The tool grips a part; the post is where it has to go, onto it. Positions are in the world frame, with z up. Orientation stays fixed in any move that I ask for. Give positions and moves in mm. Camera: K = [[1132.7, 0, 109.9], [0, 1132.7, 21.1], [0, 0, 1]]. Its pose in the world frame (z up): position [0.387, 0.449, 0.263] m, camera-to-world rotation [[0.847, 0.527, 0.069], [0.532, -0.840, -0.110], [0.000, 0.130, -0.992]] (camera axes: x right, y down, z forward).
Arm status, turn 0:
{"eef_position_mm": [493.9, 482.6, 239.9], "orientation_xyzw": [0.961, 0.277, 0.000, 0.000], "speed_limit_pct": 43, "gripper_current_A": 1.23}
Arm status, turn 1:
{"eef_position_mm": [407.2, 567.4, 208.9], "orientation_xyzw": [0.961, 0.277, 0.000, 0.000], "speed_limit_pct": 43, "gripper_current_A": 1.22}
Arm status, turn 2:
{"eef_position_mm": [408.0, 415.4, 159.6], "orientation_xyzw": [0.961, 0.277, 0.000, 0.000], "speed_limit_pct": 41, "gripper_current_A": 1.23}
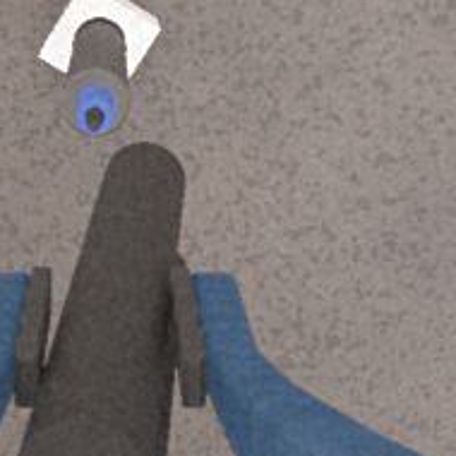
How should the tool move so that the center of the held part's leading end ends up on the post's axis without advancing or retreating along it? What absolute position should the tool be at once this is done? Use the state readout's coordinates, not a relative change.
[402.6, 411.8, 159.6]
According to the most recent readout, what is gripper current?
1.23 A
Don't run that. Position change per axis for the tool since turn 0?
[-85.9, -67.2, -80.3]
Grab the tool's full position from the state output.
[408.0, 415.4, 159.6]
